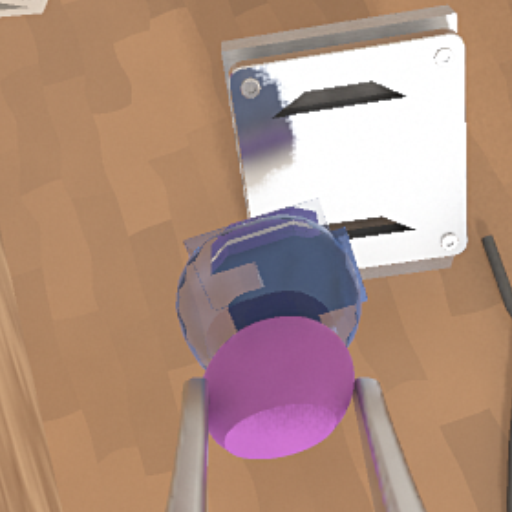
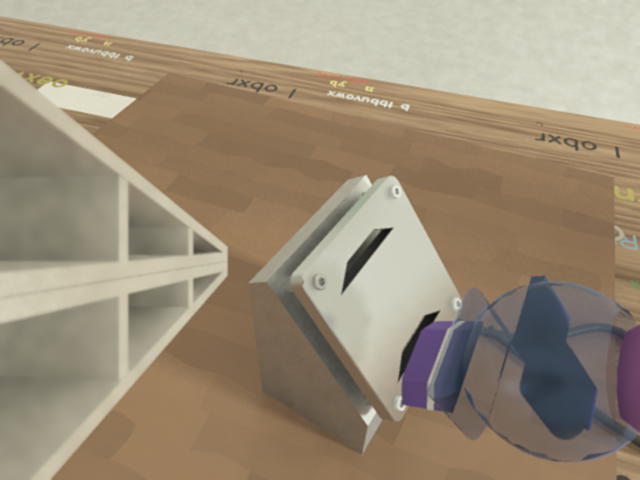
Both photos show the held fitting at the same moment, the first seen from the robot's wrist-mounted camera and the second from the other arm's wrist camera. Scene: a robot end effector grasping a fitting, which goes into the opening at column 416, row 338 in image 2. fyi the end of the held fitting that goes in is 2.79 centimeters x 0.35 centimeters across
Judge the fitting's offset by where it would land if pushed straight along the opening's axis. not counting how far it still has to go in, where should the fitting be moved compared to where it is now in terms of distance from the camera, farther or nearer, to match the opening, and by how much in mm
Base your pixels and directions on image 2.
farther, 29.7 mm

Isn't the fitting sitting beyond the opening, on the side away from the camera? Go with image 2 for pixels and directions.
No

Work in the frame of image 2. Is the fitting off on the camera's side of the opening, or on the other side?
the camera's side

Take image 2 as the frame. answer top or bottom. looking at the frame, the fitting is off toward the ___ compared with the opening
bottom

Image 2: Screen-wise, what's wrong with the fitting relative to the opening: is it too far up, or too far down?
It's too far down on the screen.

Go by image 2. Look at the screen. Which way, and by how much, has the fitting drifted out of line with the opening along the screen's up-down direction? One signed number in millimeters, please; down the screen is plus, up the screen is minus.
+5.8 mm

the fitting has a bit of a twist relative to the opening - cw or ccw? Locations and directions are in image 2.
ccw

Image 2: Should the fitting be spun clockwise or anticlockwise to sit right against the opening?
clockwise

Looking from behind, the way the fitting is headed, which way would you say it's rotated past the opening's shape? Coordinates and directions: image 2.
Counterclockwise.
